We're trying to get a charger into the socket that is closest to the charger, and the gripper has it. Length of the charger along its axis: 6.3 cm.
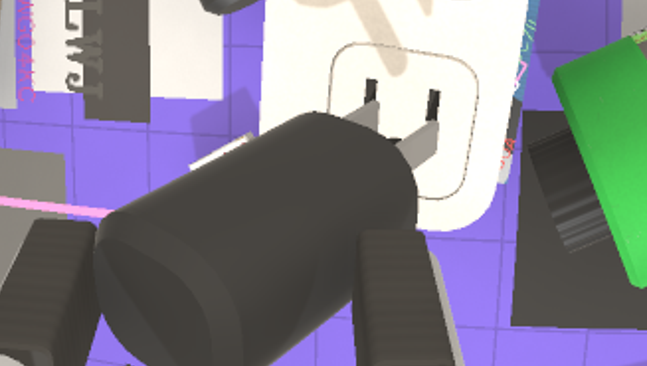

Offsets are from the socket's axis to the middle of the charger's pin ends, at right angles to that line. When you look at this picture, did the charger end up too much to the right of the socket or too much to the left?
right
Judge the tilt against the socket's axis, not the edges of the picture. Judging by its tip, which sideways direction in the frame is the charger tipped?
Right
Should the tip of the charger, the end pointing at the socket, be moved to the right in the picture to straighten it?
No
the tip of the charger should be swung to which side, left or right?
left
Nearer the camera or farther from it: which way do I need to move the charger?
Farther from it.
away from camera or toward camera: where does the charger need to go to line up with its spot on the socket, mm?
away from camera, 2.5 mm
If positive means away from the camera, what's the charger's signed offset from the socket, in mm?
-2.5 mm
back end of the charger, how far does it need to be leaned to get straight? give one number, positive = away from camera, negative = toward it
-7°
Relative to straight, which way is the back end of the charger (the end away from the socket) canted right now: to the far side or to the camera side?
Far side
